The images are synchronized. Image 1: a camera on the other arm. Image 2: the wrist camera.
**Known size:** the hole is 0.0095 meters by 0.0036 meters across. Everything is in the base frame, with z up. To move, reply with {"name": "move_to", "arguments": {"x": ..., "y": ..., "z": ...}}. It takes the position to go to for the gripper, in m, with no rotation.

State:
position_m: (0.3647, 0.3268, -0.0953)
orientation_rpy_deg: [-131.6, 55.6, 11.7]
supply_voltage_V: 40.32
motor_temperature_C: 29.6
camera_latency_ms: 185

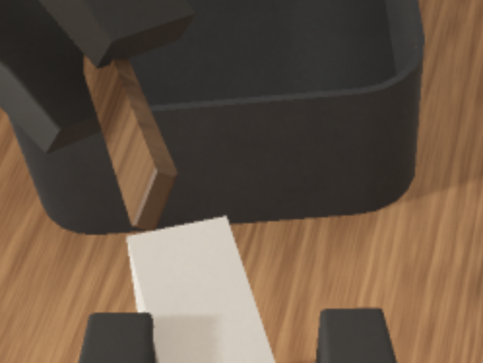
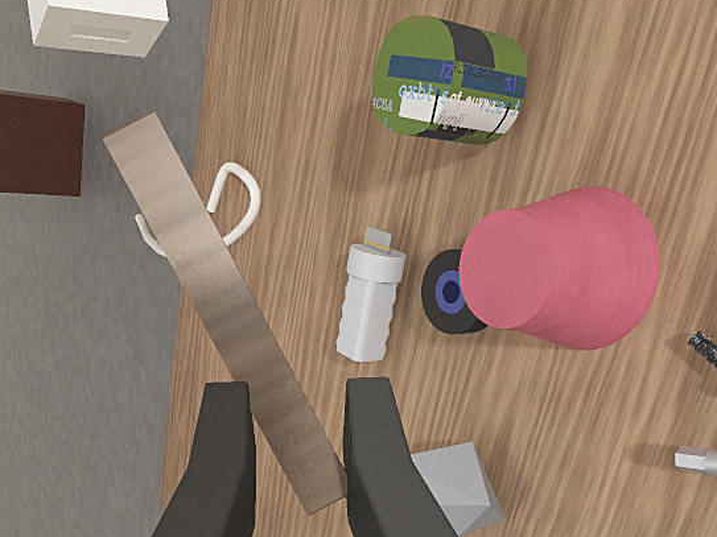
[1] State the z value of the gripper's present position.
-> -0.0953

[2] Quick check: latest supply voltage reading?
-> 40.32 V

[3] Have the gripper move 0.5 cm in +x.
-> {"name": "move_to", "arguments": {"x": 0.3697, "y": 0.3268, "z": -0.0953}}
